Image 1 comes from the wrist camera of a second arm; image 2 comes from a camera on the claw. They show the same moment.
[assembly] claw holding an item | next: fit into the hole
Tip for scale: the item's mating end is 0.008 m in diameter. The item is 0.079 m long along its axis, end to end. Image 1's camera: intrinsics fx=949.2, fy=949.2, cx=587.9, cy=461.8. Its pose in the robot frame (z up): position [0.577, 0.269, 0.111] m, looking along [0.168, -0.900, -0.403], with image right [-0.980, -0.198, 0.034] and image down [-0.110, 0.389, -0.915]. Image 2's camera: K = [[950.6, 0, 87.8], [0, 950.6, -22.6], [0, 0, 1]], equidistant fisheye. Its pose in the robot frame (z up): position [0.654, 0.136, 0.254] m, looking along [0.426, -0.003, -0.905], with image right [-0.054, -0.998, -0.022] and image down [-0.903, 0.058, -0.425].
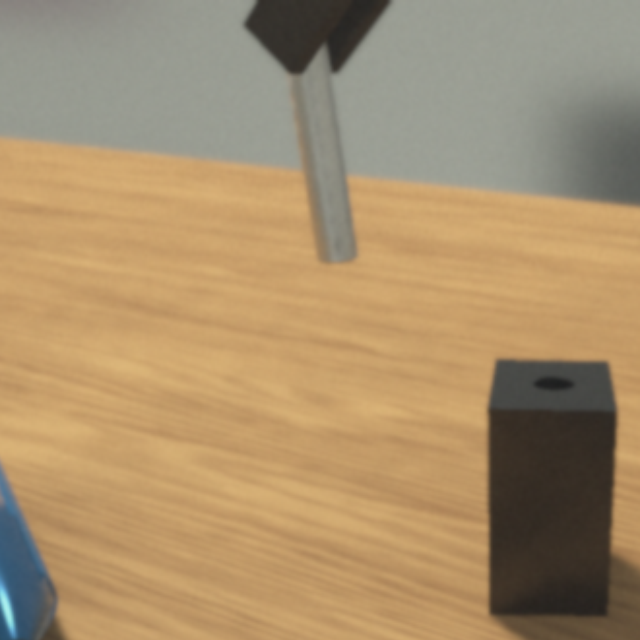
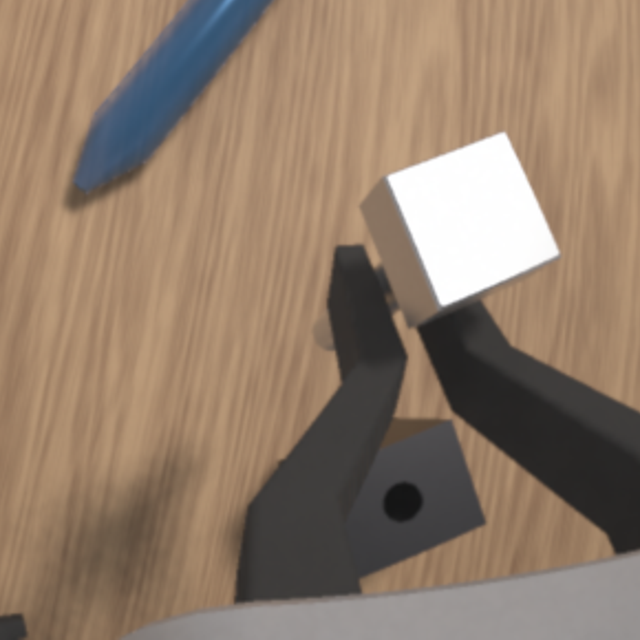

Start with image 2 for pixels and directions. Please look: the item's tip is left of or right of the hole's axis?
left
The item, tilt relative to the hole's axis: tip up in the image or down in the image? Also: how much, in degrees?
down, 6°
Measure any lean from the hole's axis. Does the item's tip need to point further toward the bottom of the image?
No
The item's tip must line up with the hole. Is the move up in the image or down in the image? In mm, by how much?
down, 38.8 mm
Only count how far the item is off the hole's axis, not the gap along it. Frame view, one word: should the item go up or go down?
down
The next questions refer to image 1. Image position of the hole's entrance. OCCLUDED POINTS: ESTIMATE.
(553, 383)
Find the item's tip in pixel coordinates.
(338, 260)
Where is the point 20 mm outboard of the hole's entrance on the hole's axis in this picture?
(555, 294)
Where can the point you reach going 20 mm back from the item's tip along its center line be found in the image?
(321, 155)
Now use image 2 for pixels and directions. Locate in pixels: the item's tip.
(332, 331)
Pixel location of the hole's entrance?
(403, 502)
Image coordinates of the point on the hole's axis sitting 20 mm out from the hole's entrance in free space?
(431, 511)
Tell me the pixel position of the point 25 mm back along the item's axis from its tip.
(364, 307)
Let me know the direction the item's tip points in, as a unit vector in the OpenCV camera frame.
[0.02, 0.51, 0.86]
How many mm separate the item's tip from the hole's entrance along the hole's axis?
28.0 mm
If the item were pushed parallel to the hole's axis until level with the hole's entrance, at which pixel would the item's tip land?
(304, 340)
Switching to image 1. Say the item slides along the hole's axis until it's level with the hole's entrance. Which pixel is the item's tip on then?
(348, 393)
